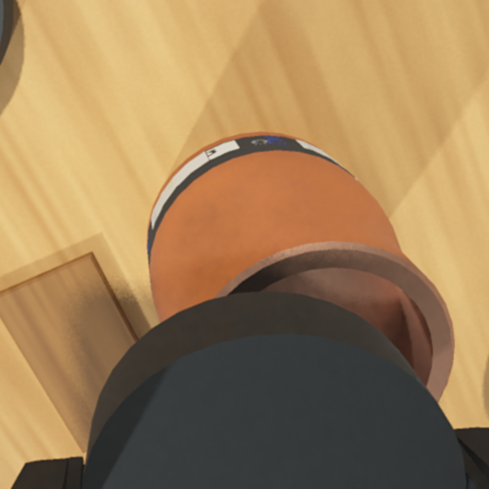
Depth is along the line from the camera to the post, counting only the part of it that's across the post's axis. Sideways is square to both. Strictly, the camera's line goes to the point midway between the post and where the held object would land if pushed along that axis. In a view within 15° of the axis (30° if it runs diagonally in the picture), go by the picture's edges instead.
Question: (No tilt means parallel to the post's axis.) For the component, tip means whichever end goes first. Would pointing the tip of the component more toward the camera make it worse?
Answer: No

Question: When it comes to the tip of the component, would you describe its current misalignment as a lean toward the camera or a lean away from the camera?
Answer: Away

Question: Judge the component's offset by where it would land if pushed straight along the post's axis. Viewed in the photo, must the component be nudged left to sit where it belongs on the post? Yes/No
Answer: No
